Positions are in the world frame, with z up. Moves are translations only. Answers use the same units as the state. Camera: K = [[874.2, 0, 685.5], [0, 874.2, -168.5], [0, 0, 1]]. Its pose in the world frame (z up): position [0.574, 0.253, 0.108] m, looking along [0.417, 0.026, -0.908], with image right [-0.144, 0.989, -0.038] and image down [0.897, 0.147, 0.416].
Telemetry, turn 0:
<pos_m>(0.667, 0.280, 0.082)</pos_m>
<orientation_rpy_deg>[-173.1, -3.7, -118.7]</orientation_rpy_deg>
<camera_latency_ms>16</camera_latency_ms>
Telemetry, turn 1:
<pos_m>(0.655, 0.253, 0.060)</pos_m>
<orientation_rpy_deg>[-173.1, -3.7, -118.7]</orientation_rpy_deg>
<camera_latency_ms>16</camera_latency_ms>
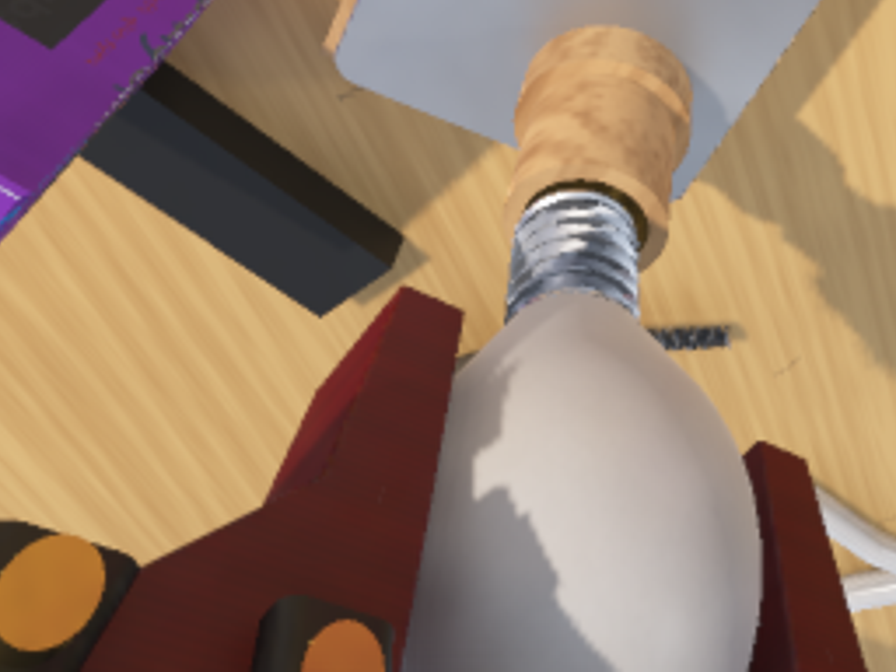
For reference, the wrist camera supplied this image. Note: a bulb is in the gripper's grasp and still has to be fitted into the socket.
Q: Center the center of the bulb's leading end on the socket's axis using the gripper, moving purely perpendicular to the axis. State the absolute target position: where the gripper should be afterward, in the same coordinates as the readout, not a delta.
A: (0.655, 0.254, 0.060)

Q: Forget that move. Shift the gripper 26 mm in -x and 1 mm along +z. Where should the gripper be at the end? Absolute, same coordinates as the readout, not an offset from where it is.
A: (0.629, 0.253, 0.061)

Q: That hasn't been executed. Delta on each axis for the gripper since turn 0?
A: (-0.012, -0.027, -0.022)
